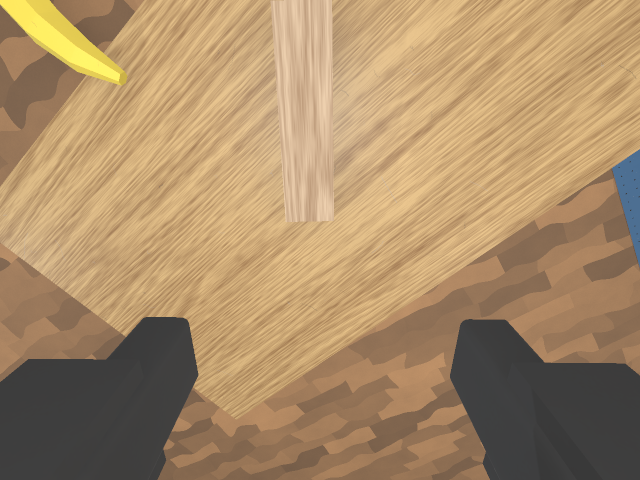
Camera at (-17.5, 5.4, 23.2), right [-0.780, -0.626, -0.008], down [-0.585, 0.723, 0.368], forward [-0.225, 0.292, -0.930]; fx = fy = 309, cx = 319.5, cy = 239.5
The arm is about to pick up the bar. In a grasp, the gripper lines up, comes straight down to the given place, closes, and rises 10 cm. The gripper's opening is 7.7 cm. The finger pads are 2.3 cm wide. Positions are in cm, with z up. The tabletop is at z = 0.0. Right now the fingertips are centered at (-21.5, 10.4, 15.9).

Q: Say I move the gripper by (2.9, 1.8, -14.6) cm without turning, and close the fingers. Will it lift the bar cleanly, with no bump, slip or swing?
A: No.

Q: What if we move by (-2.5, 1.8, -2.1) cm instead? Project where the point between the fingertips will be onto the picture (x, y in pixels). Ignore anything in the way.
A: (344, 372)

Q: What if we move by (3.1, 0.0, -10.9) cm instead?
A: (282, 197)
